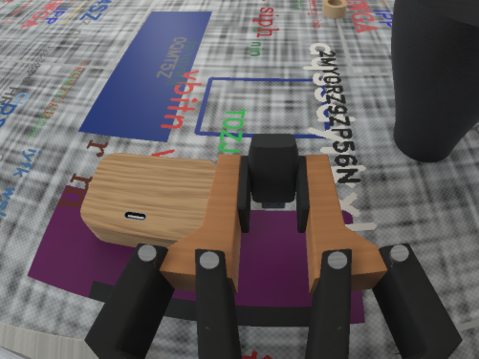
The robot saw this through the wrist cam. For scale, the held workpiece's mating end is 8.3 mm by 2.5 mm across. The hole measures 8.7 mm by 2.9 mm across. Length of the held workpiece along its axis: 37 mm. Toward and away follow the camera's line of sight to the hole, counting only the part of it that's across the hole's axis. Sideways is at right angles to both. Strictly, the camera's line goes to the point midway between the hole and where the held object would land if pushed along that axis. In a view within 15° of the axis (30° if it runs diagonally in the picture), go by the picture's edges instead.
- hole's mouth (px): (135, 215)
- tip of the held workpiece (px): (273, 206)
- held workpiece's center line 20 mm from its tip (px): (273, 174)
